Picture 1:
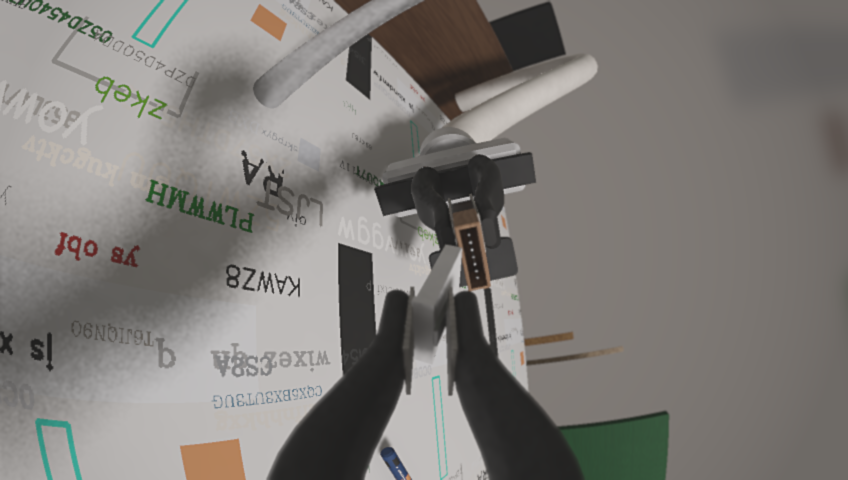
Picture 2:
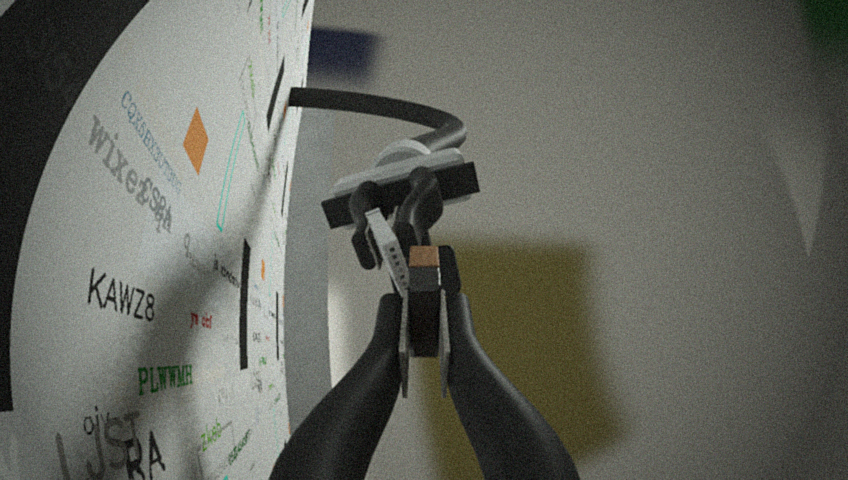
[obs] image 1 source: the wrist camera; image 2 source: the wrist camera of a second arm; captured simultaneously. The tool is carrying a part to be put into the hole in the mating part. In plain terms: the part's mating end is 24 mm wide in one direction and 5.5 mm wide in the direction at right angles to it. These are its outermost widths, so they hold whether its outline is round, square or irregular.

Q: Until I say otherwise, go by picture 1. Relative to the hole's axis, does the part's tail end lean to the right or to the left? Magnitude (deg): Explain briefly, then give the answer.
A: Leading end at (452, 274)
20 mm back along its center line: (433, 313)
If it were straight, that would be at (455, 311)
The difference has a component of 22.4 px to the left
At about 3.36 px/mm, that's 22.4 / 3.36 = 6.7 mm
Its tail end leans asin(6.7 / 20) = 20° that way, so its leading end points to the right
Answer: 20° left
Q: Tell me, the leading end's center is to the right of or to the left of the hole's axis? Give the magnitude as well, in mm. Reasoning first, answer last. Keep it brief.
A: Leading end at (452, 274), hole at (474, 259)
Gap along the axis ≈ 3.3 mm
Pushed straight in, it lands at (451, 269)
Its miss has a component of 23.6 px to the left
Scale that way ≈ 2.83 px/mm
Offset = 23.6 / 2.83 = 8.3 mm
Answer: 8.3 mm left
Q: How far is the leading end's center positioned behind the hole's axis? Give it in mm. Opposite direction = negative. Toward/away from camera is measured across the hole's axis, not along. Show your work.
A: Leading end at (452, 274), hole at (474, 259)
Gap along the axis ≈ 3.3 mm
Pushed straight in, it lands at (451, 269)
Its miss has a component of 6.6 px away from the viewer
Scale that way ≈ 2.41 px/mm
Offset = 6.6 / 2.41 = 2.7 mm
Answer: +2.7
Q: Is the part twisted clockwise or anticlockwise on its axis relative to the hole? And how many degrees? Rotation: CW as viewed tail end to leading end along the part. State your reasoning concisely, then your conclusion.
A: Across its leading end, its midline runs from (444, 272) to (460, 276)
Matched to the hole, that would run from (444, 274) to (459, 274)
So it's rolled about 15° clockwise
Answer: 15° clockwise
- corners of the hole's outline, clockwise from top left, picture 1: (458, 229), (476, 226), (487, 285), (471, 289)
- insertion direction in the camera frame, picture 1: [0.03, -0.47, 0.88]
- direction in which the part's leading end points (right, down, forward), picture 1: [0.35, -0.52, 0.78]
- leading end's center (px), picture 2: (399, 270)
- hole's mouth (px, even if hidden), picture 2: (424, 281)
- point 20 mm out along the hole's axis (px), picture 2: (424, 253)
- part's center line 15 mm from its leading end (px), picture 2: (389, 251)
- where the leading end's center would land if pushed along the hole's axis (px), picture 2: (399, 275)
